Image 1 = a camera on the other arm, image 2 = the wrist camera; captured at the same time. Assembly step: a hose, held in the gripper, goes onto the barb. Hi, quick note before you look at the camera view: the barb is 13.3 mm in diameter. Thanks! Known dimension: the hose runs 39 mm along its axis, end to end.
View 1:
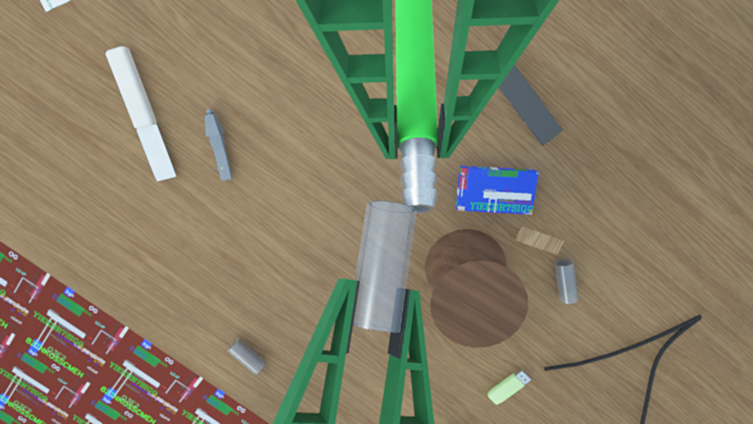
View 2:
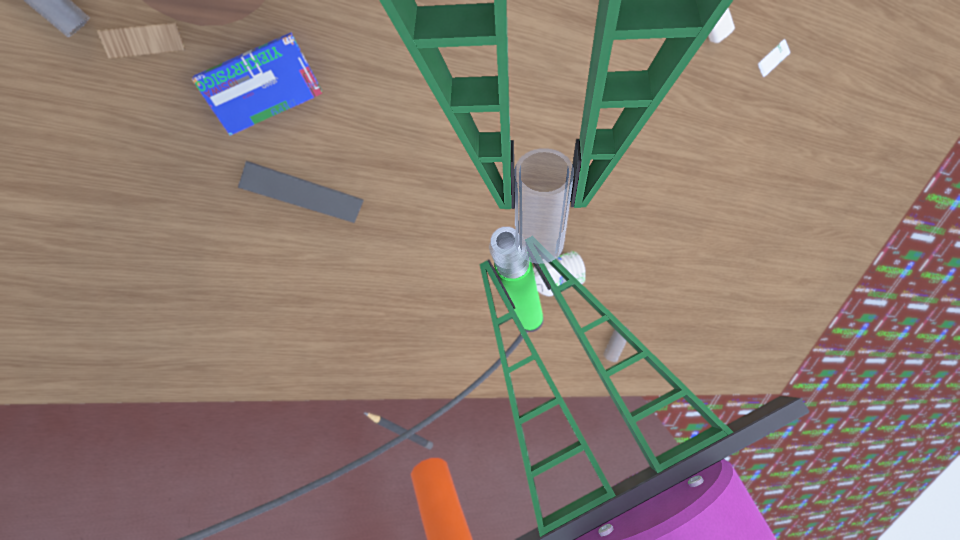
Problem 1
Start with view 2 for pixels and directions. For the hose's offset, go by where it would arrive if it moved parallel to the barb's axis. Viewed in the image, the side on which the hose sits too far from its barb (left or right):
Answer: Right

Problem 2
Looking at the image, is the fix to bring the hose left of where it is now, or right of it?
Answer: The fix is to bring it left.

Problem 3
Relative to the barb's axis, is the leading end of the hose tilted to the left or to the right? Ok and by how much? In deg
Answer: 7° left

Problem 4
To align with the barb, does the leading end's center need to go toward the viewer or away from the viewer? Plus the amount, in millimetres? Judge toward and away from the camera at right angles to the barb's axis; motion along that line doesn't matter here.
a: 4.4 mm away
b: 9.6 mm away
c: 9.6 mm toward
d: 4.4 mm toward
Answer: a

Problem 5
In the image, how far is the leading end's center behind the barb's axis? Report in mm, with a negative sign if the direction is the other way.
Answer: -4.4

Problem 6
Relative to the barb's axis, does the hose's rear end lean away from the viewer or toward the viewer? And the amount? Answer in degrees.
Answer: 8° away

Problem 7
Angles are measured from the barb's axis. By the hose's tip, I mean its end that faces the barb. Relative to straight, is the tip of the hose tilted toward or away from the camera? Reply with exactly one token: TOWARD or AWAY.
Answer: TOWARD
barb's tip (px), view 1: [419, 209]
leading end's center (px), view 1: [391, 207]
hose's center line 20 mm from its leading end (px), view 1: [382, 267]
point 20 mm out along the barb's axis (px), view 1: [421, 266]
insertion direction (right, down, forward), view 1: [0.01, -0.95, 0.31]
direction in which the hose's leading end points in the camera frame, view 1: [0.15, -0.97, 0.20]
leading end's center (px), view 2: [539, 243]
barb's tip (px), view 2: [505, 240]
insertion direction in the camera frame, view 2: [0.16, 0.30, 0.94]
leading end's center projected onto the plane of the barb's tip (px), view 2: [539, 244]
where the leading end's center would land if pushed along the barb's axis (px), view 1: [391, 202]

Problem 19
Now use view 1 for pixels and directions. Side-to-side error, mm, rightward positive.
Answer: -9.4 mm
